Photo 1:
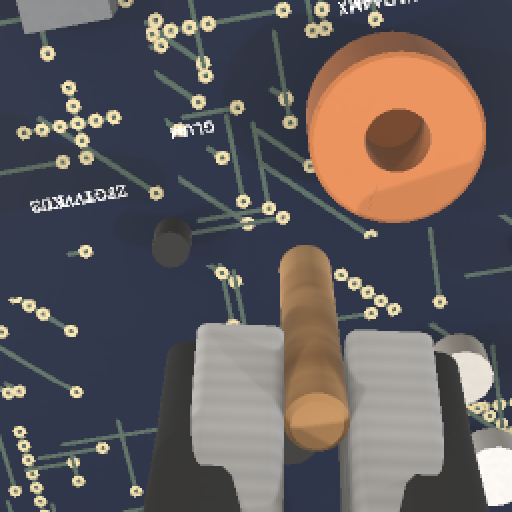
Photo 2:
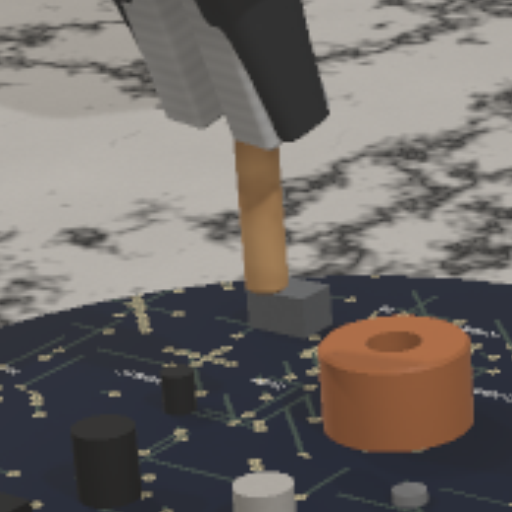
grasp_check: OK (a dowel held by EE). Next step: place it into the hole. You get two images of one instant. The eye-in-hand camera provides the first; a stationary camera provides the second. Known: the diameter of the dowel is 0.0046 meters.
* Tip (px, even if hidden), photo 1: (304, 266)
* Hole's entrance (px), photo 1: (397, 140)
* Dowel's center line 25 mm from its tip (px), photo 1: (314, 394)
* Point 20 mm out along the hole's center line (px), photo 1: (422, 212)
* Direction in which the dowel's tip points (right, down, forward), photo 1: [0.00, -0.41, 0.91]
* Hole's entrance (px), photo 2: (393, 341)
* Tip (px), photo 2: (267, 288)
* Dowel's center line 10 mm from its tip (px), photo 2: (260, 197)
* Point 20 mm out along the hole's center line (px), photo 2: (383, 162)
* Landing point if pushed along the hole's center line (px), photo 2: (272, 350)
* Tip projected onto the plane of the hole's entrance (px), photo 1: (302, 239)
